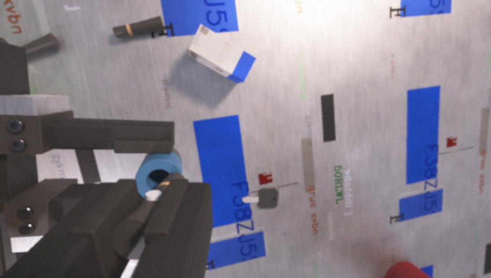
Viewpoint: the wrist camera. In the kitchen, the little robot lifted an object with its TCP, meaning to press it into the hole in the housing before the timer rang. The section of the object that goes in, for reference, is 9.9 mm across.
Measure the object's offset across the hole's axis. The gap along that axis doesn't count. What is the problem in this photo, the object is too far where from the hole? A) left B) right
B
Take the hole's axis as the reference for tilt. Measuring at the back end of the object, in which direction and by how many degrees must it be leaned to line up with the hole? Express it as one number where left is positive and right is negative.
-14°
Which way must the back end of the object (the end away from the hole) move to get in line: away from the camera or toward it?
Toward it
